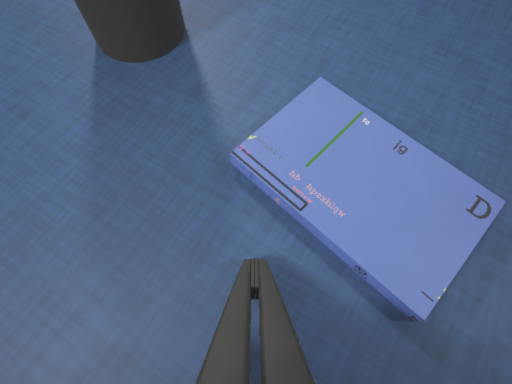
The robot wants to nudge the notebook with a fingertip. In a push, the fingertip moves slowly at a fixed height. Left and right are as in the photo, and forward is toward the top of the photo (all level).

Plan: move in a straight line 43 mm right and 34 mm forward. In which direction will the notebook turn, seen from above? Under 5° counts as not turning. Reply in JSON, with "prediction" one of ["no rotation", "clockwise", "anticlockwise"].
{"prediction": "no rotation"}
